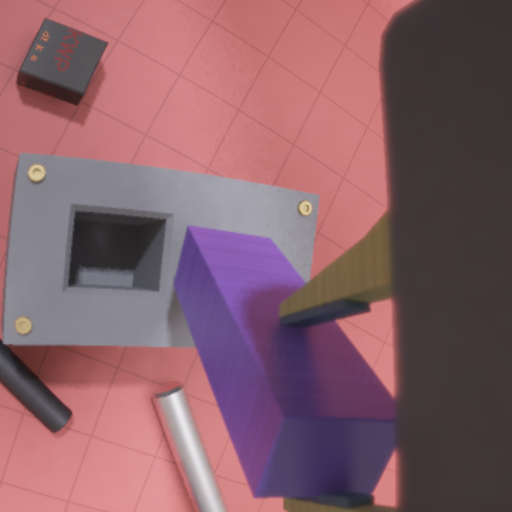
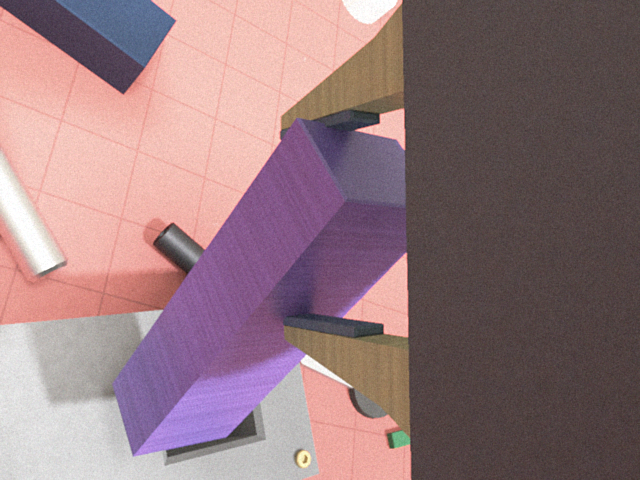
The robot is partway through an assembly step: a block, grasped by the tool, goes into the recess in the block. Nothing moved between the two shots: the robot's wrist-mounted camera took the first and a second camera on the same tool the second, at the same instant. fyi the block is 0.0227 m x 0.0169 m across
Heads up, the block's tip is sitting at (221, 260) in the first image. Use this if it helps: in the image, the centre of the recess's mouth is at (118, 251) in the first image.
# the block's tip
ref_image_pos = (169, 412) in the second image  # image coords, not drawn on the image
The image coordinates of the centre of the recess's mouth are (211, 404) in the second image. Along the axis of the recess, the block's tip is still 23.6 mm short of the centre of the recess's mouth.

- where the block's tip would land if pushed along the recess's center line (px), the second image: (130, 418)
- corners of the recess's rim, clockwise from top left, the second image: (158, 372), (247, 358), (260, 434), (169, 457)
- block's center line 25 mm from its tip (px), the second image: (220, 351)
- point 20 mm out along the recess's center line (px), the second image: (248, 398)
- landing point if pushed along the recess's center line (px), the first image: (191, 259)
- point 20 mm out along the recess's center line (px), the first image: (135, 250)
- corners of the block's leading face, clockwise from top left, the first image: (187, 224), (270, 237), (252, 293), (173, 284)

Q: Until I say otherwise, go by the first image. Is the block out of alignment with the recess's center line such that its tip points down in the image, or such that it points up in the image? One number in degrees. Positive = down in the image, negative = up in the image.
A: -23

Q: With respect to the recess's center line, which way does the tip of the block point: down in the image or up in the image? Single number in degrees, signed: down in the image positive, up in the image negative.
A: -23

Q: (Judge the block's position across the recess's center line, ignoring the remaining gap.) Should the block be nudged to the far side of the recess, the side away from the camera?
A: No
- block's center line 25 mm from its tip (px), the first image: (245, 303)

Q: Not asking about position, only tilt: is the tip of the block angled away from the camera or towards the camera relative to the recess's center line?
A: away

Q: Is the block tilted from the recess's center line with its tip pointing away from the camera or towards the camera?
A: away
